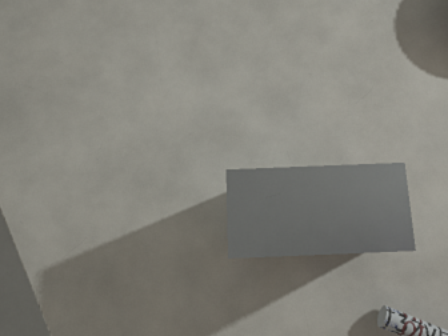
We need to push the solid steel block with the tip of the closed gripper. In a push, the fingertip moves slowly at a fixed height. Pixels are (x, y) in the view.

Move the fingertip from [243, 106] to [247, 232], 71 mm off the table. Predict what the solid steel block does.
It slides, and turns counterclockwise by about 30° (seen from above).
